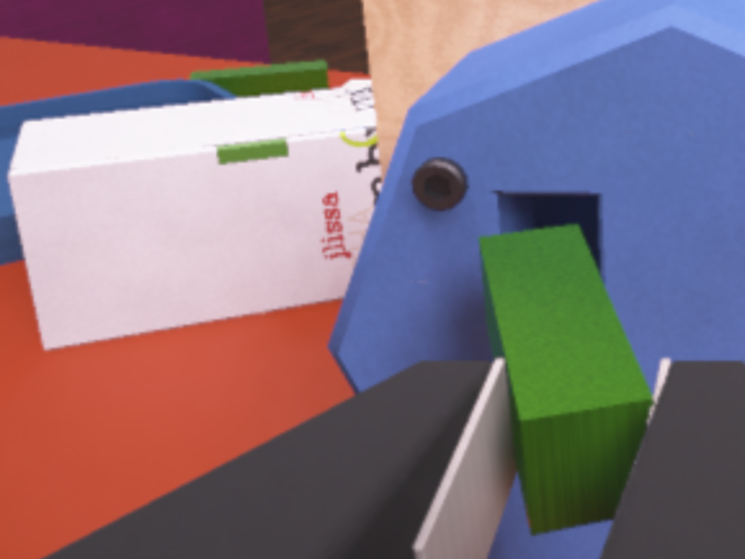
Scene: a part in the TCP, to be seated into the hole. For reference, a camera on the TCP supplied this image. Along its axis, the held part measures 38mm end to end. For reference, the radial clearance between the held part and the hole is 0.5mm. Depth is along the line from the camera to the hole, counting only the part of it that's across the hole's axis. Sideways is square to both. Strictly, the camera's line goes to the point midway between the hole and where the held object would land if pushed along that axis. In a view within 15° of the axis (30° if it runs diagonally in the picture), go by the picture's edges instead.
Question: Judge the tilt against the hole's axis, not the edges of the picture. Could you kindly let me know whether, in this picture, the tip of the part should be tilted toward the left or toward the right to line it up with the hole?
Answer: The tip should be tilted toward the right.
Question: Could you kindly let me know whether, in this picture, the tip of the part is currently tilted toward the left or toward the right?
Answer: The tip is tilted toward the left.
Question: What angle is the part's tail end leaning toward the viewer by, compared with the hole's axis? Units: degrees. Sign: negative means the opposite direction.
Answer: 10
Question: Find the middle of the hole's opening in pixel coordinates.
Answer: (549,242)
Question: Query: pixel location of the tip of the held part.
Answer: (532,275)
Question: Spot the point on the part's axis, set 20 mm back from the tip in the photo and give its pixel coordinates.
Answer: (559,361)
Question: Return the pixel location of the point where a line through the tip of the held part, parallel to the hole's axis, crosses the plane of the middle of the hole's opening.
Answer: (549,242)
